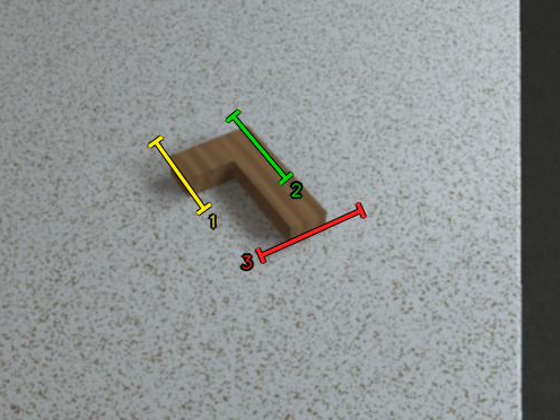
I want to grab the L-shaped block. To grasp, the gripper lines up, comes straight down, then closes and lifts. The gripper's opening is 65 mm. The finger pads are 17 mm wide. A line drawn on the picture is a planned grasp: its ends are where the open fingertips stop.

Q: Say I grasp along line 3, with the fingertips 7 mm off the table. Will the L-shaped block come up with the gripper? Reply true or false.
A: true
